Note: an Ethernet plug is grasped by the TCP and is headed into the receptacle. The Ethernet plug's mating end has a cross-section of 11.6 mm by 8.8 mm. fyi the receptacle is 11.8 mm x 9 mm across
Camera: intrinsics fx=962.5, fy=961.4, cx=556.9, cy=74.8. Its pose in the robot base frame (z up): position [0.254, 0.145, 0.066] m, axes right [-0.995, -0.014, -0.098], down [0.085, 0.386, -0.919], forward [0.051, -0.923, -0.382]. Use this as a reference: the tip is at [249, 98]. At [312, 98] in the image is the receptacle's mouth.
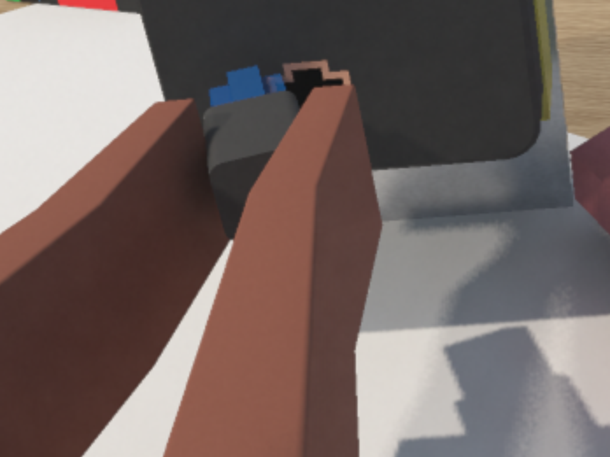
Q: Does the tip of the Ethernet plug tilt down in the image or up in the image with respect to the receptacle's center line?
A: Down
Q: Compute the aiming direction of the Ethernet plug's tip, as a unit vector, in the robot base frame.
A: [0.37, -0.93, 0.00]
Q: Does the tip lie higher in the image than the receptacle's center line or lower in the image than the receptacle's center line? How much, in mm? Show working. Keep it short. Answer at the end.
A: Tip at [249, 98], receptacle at [312, 98]
Gap along the axis ≈ 4.1 mm
Pushed straight in, it lands at [257, 88]
Its miss has a component of 9.6 px up in the image
Scale that way ≈ 5.35 px/mm
Offset = 9.6 / 5.35 = 1.8 mm
Answer: Higher, 1.8 mm
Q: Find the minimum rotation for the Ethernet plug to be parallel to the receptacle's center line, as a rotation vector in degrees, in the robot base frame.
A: [0, 0, -22]
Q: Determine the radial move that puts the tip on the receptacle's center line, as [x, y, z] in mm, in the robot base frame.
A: [-9.2, 0.0, -2.7]
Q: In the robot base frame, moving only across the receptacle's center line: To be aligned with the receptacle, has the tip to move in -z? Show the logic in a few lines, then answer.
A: Move right ≈ 9.4 mm, along [-1.00, 0.00, -0.10]
Move down in the image ≈ 1.8 mm, along [0.10, 0.00, -1.00]
z: 9.4 × -0.1 + 1.8 × -1.0 = -2.7 mm
Answer: Yes
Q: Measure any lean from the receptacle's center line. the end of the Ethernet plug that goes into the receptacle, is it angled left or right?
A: left
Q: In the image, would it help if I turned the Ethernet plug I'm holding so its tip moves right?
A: Yes
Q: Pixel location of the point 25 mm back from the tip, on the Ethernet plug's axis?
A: [262, 159]
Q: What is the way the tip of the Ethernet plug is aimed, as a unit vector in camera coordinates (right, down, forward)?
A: [-0.35, -0.33, 0.87]
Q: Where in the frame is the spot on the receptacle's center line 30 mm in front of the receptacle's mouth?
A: [260, 183]
